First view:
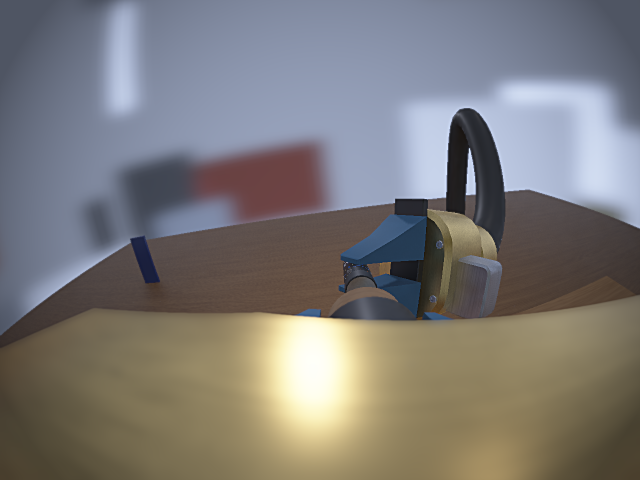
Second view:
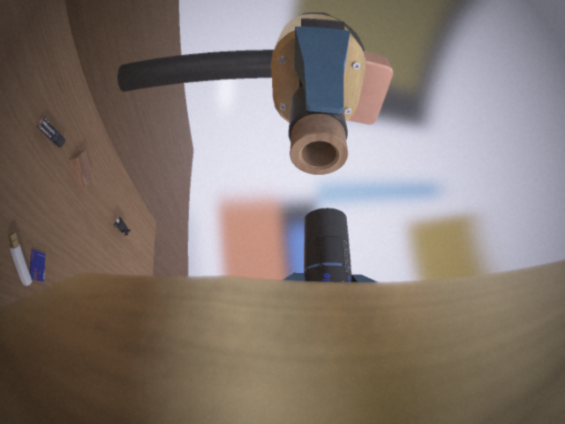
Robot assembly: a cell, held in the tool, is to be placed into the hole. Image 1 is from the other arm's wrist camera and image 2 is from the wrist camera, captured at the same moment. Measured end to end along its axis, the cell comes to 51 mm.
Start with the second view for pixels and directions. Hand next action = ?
Shift the cell 1.6 mm to the left and 0.9 mm further from the camera. Then slide it straight in.
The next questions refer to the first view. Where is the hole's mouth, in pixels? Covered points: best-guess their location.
(365, 323)
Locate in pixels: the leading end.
(361, 291)
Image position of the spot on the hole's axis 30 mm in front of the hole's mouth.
(358, 295)
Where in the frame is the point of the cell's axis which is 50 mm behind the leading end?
(354, 265)
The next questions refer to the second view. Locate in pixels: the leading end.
(325, 218)
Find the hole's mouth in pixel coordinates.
(319, 156)
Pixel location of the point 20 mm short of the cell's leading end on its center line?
(327, 277)
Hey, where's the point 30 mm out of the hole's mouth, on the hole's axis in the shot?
(320, 217)
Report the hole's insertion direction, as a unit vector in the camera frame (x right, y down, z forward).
[0.06, -0.83, 0.55]
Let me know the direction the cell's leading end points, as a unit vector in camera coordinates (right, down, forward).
[0.04, -0.83, 0.55]
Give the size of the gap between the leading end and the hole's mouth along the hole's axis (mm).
31.0 mm
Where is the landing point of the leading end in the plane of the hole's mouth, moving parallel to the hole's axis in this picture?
(322, 154)
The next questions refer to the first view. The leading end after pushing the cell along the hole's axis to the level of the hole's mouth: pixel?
(369, 319)
